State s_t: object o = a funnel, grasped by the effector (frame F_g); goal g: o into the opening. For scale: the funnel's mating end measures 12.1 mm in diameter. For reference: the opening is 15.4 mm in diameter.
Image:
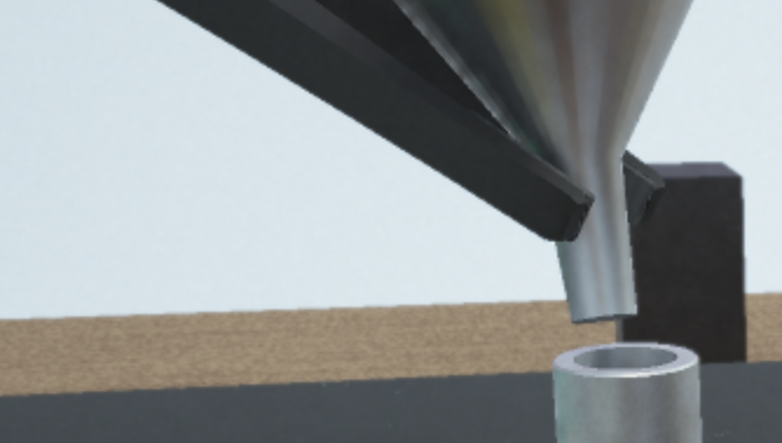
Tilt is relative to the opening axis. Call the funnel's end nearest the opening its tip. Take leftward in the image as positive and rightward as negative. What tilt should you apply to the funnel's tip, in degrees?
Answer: 5.9°

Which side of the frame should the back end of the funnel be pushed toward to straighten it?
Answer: Right

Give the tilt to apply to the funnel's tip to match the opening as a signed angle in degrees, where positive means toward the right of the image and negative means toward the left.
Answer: -5.9°

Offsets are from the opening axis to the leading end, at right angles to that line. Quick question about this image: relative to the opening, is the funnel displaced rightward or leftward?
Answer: It's displaced leftward.

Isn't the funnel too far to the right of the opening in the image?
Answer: No

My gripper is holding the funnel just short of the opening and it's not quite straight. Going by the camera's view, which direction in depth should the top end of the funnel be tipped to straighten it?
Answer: Toward the camera

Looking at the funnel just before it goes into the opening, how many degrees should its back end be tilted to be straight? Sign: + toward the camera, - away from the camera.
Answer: +16.4°

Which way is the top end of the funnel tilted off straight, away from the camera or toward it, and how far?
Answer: Away from the camera, 16.4 degrees
